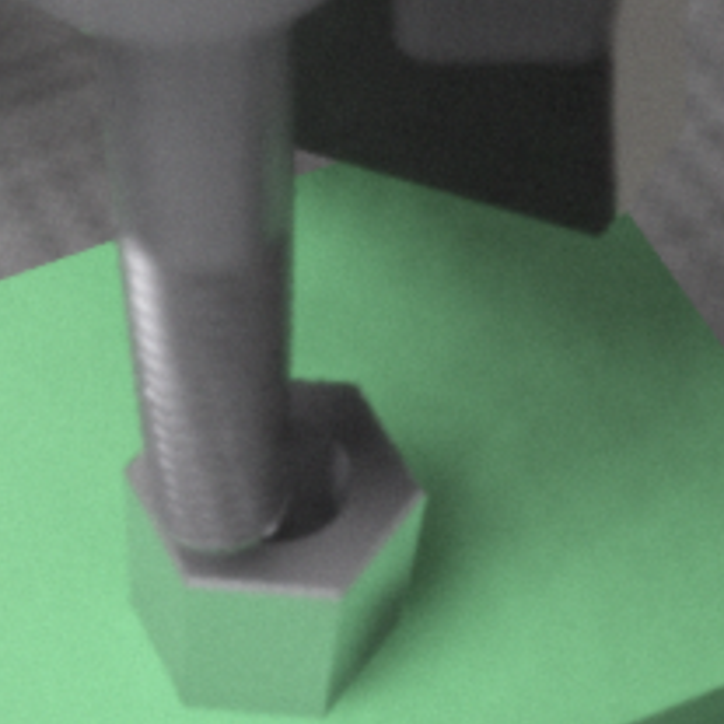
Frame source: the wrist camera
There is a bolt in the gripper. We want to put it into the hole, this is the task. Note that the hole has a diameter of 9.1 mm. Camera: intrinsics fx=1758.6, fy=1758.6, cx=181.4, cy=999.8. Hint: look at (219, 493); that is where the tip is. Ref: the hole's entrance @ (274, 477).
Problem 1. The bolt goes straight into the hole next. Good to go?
Not yet. Swing the bolt's rear end 3° right and 3° away from the camera, pivoting on its tip. Shift the bolt 3 mm right and 4 mm away from the camera. Then slide it straight in.
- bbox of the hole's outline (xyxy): [195, 413, 352, 543]
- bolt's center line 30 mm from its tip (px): (194, 46)
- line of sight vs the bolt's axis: 34°
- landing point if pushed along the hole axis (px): (218, 536)
